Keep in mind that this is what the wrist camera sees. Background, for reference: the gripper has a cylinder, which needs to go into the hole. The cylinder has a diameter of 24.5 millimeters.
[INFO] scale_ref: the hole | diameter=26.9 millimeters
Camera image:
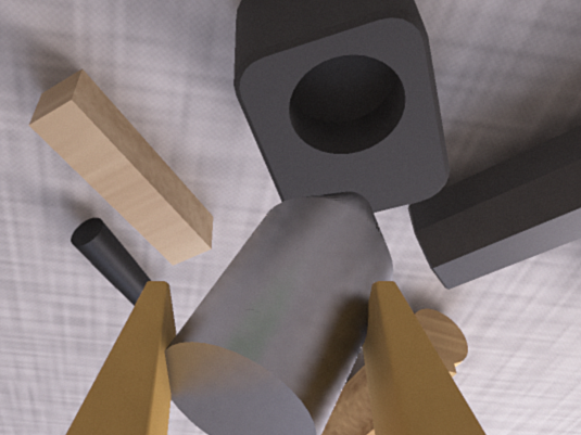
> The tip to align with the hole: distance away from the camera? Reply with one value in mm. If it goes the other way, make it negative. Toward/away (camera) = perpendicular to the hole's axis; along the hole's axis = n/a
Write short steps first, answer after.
Tip at [352, 207], hole at [346, 107]
Gap along the axis ≈ 37.8 mm
Pushed straight in, it lands at [334, 95]
Its miss has a component of 14.2 px closer to the camera
Scale that way ≈ 3.69 px/mm
Offset = 14.2 / 3.69 = 3.8 mm
Answer: 3.8

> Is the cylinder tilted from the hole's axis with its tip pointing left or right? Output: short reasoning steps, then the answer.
Tip at [352, 207]
30 mm back along its center line: [287, 317]
If it were straight, that would be at [374, 339]
The difference has a component of 81.5 px left
At about 6.45 px/mm, that's 81.5 / 6.45 = 12.6 mm
Its back end leans asin(12.6 / 30) = 25° that way, so its tip points right
Answer: right

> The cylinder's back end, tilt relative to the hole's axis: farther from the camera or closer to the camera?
closer

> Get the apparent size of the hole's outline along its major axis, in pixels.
118

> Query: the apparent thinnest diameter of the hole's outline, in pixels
97

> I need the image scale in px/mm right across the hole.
4.4
